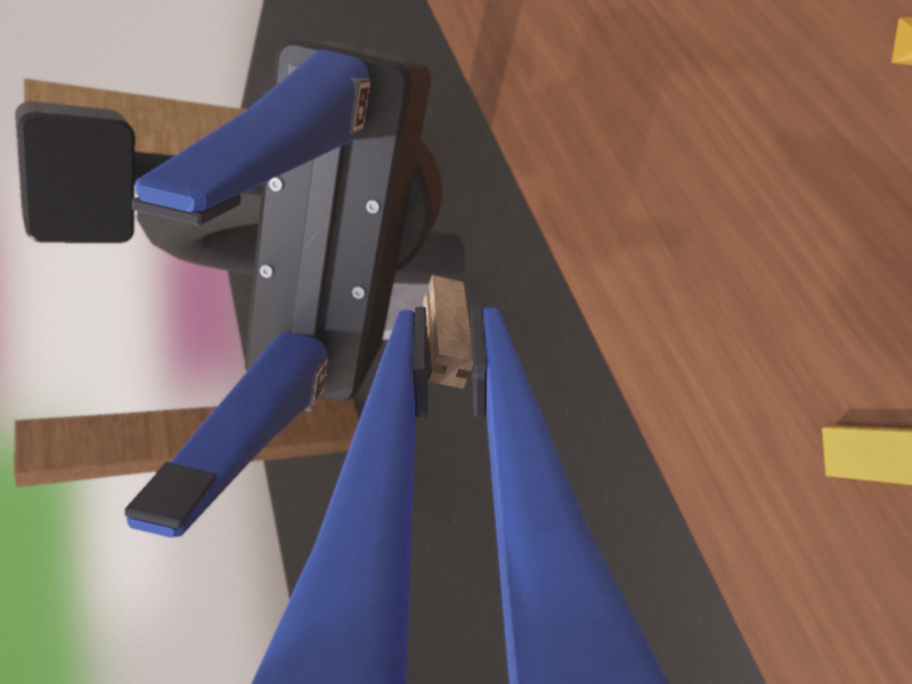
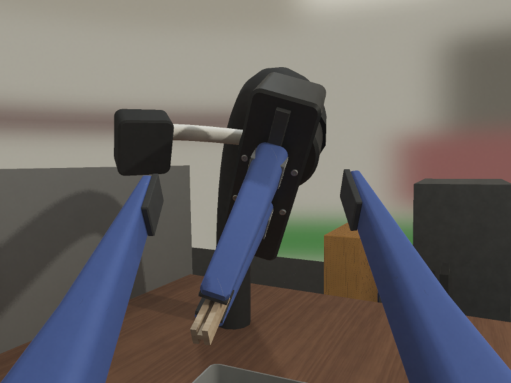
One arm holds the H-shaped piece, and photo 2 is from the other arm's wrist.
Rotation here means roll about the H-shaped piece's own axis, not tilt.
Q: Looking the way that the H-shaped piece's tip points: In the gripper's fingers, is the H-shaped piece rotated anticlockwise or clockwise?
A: clockwise
